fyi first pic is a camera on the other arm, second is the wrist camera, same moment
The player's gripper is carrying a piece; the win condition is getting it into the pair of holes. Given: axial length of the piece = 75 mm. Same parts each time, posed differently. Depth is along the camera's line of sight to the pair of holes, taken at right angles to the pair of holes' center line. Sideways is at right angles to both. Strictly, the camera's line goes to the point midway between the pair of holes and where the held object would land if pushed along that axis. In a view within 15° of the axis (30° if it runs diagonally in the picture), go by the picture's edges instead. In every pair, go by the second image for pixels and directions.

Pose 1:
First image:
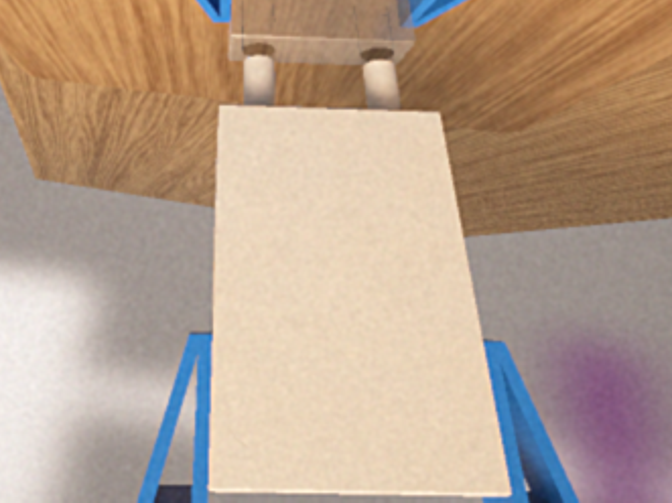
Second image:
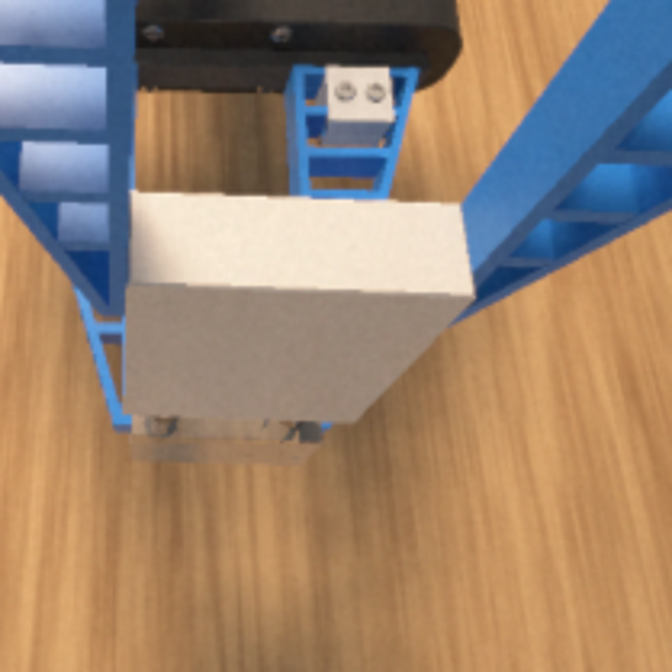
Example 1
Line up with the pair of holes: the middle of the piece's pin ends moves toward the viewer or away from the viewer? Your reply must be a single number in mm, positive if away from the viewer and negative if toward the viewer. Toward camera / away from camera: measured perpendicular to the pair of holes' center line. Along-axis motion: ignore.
0.0
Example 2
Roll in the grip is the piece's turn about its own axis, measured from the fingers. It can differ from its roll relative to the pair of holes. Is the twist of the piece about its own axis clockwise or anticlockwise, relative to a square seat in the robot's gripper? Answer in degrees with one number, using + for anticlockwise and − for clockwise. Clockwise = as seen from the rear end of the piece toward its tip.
0
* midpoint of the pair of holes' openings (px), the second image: (227, 408)
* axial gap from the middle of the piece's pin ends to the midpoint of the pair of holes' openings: 2.6 mm

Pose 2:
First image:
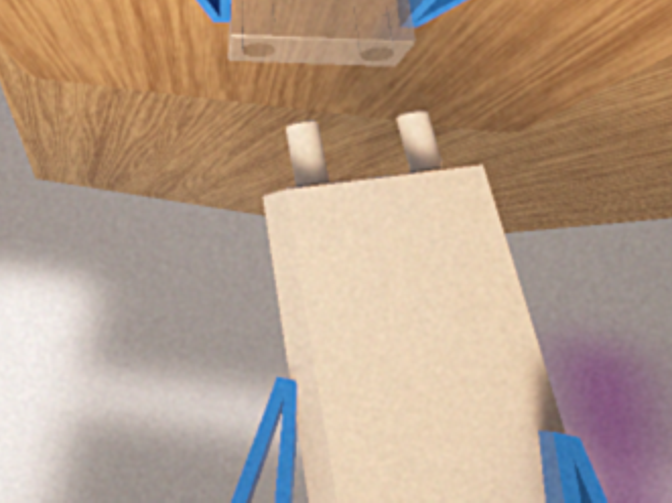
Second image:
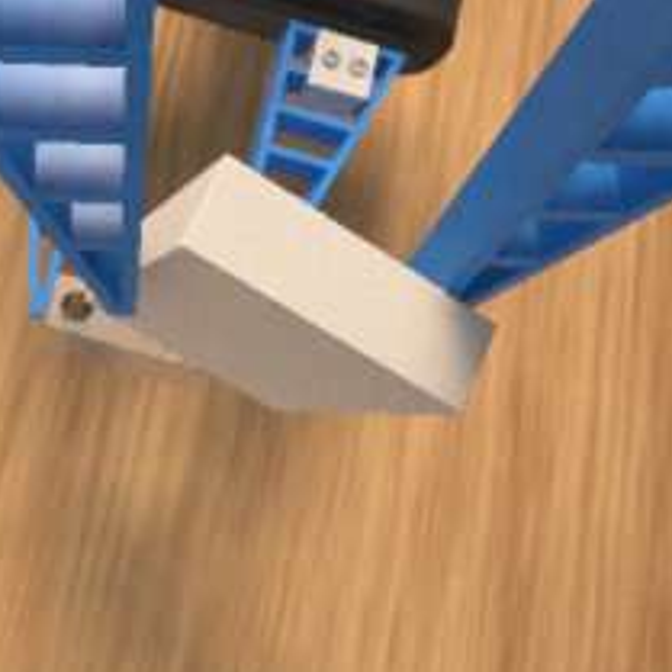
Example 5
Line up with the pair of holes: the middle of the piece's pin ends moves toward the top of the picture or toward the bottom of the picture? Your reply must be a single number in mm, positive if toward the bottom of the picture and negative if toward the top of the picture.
-5.5
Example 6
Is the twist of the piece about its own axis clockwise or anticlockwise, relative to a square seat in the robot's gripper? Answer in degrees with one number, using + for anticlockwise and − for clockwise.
-26
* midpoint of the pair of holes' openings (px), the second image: (133, 322)
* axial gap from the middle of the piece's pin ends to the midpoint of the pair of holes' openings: 14.8 mm

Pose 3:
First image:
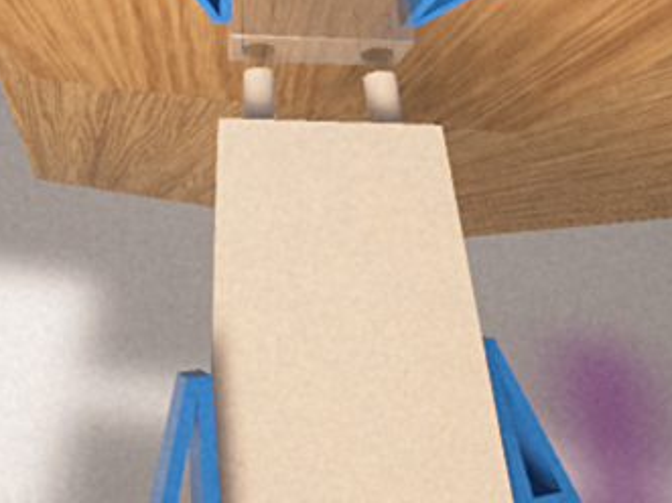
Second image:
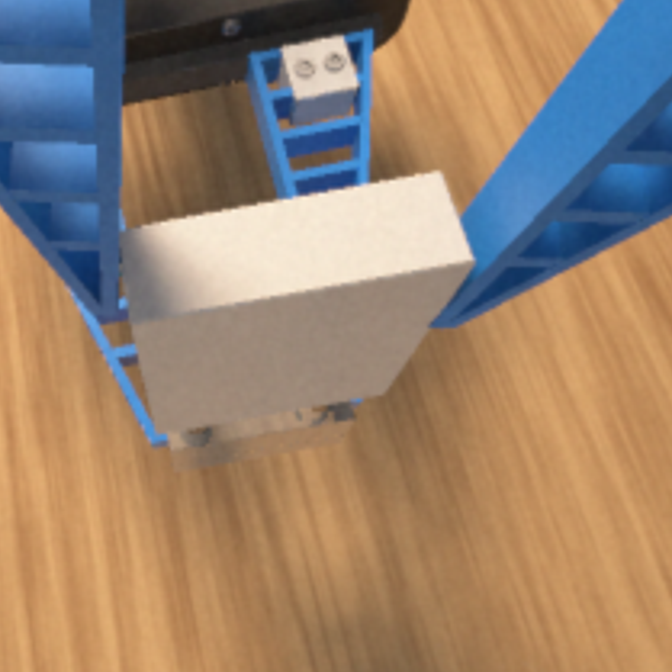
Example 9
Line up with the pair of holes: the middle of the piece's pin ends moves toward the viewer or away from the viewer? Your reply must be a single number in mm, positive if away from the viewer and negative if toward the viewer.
0.2
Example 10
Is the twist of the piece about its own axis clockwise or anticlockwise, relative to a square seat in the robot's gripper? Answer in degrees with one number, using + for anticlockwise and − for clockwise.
11
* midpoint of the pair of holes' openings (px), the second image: (256, 405)
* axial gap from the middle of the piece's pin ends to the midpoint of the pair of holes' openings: 5.3 mm

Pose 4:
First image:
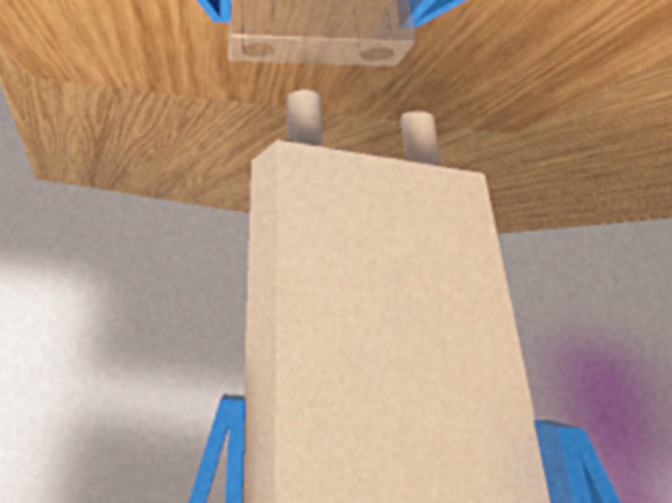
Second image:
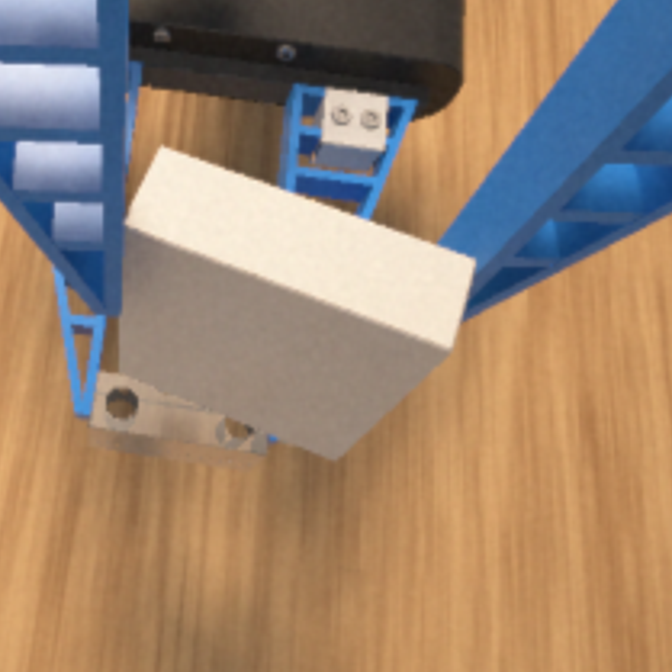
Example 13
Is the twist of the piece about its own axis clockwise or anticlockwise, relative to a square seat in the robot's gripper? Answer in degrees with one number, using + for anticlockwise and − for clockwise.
-21
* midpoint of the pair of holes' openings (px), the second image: (181, 412)
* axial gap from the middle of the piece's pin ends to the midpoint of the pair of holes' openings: 13.0 mm

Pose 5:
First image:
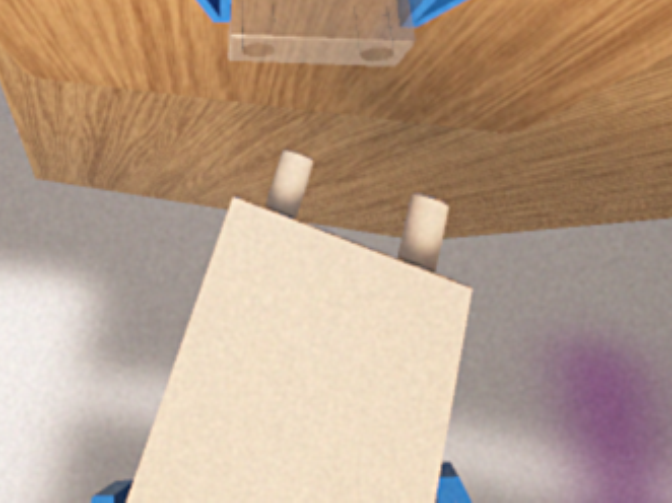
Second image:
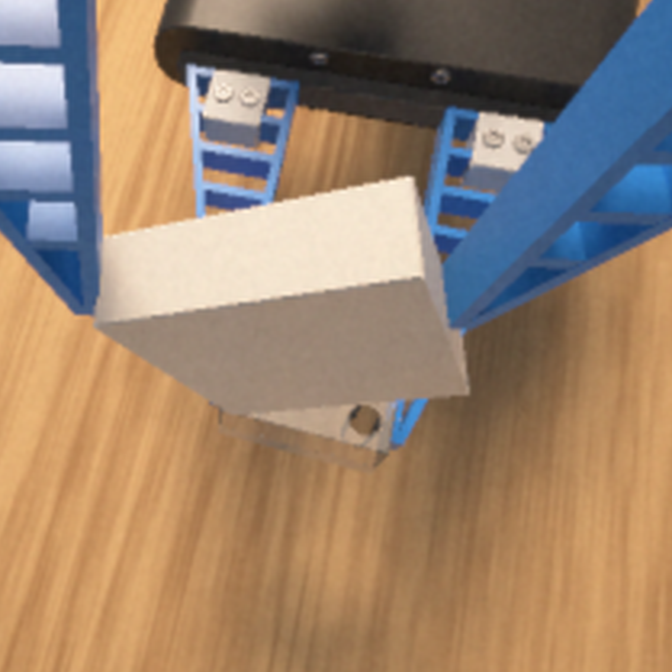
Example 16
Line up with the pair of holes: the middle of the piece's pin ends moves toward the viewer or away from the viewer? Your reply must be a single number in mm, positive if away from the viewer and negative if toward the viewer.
0.7
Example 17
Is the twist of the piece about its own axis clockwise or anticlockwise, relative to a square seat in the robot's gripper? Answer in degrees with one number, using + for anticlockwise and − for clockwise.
1
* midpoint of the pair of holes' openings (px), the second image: (307, 405)
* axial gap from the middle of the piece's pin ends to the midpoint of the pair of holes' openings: 28.0 mm
